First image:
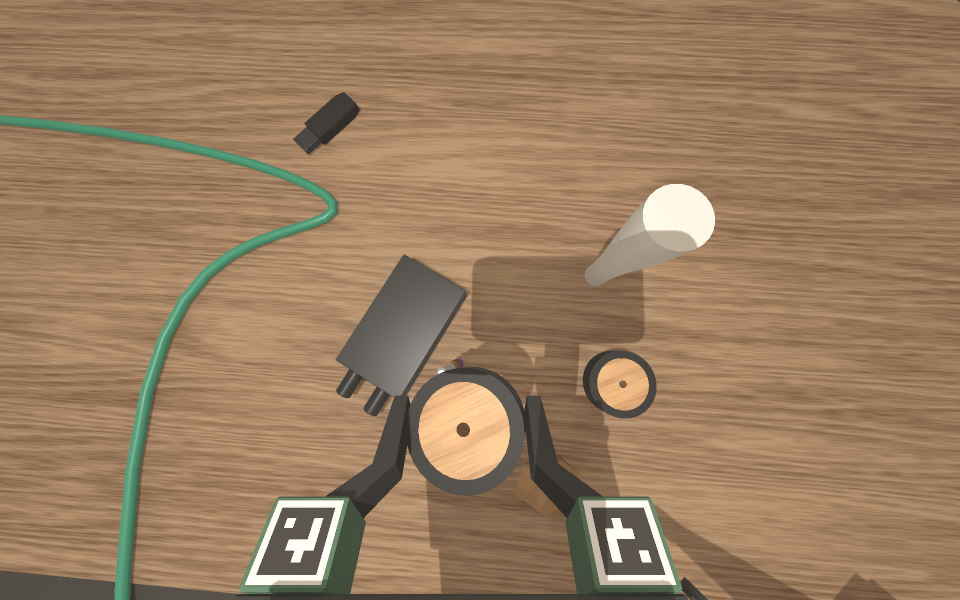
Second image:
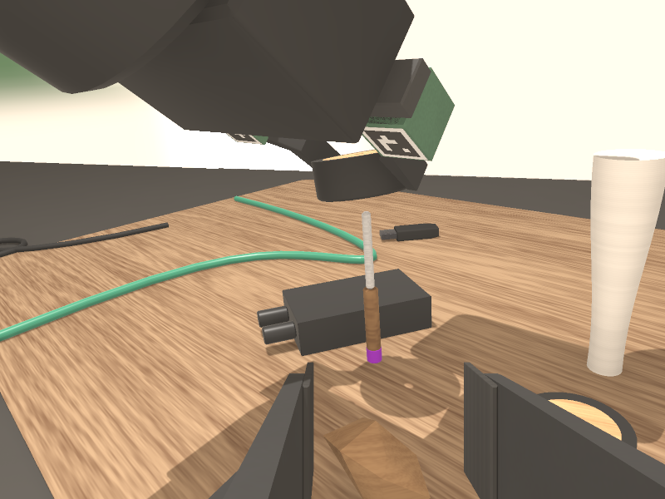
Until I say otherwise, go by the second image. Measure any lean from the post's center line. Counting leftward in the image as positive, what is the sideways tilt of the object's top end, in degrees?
5°
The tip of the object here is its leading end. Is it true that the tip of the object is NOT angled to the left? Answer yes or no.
yes
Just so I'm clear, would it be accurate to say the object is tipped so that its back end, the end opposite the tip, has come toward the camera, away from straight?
No
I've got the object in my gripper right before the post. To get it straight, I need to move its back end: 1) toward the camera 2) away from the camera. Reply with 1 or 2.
1
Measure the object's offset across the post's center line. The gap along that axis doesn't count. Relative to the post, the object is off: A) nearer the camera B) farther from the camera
A
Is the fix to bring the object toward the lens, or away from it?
Away from the lens, 19.2 mm.
